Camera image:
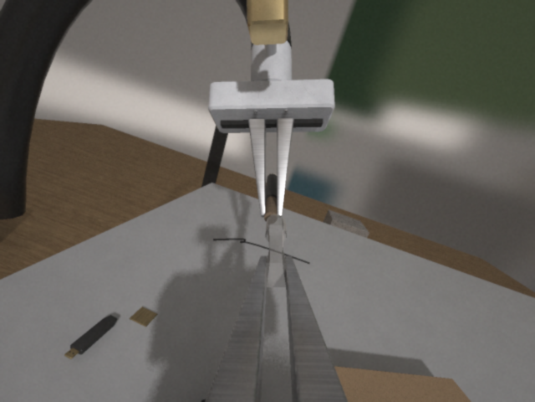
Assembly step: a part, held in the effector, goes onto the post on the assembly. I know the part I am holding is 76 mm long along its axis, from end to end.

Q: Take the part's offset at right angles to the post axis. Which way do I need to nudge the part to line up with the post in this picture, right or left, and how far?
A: Left, 5 mm
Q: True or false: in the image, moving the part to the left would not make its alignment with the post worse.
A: True
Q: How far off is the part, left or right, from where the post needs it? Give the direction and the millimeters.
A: 5 mm right
